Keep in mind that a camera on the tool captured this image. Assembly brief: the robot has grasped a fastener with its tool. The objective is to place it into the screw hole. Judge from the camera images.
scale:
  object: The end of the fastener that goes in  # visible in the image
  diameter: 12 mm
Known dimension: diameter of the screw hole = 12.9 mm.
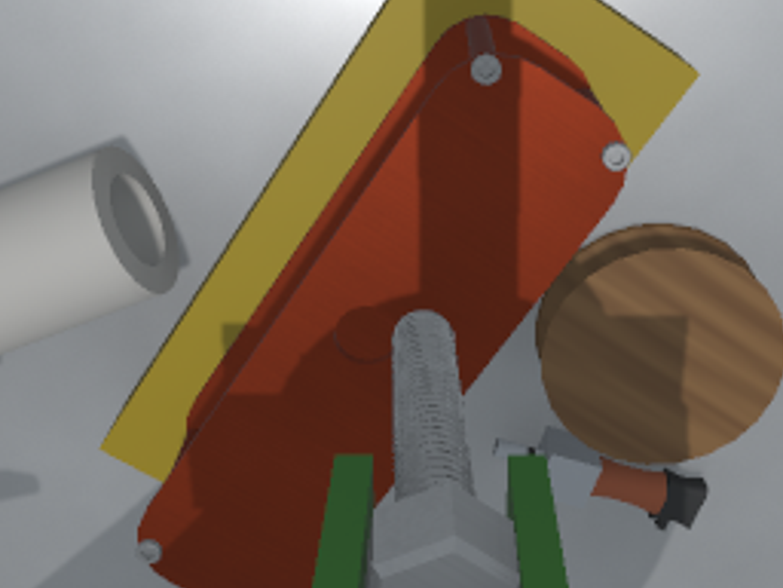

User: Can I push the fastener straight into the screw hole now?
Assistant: Not yet. Swing the fastener's back end 3° left, pivoting on its tip. Move the fastener 10.9 mm left and 3.5 mm farther from the camera. Then push it straight in.
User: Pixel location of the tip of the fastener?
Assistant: [422, 336]
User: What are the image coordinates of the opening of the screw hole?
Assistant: [366, 335]
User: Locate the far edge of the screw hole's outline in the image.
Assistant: [364, 364]
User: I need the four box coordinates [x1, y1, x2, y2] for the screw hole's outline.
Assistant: [334, 306, 399, 364]
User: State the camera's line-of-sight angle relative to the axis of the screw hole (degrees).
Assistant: 29
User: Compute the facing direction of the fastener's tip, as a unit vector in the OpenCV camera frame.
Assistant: [-0.05, -0.33, 0.94]
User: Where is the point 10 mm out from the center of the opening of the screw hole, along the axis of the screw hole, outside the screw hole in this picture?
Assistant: [362, 361]
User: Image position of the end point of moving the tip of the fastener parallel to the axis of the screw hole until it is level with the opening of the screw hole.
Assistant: [423, 325]
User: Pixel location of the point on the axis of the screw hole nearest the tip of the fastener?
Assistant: [364, 347]
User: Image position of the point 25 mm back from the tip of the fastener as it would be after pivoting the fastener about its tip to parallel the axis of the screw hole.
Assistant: [420, 409]
